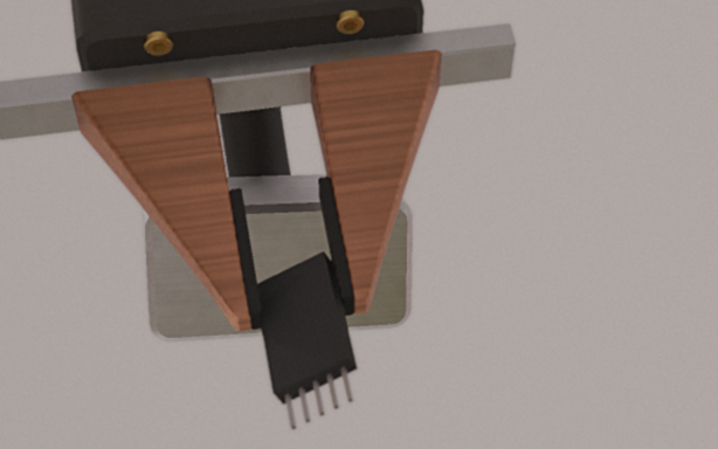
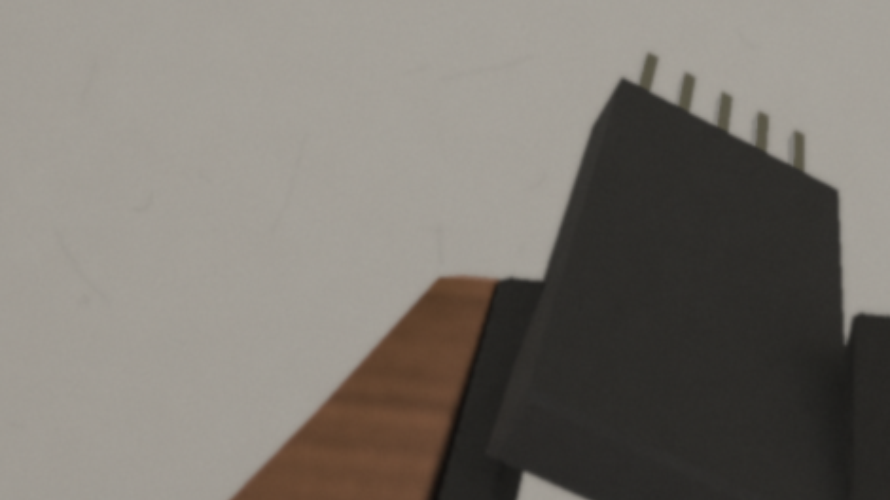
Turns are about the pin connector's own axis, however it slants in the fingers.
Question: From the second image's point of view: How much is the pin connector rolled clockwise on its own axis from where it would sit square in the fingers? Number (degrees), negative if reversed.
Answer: +24

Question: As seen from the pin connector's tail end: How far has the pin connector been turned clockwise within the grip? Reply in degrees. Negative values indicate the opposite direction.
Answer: +24

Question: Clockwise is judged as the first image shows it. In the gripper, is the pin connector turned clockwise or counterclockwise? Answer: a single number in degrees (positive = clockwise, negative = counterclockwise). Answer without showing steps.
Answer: -24

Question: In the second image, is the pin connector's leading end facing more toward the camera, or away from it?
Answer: Away

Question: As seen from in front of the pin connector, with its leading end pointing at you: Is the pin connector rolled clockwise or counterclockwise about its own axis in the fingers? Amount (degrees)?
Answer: 24 deg counterclockwise
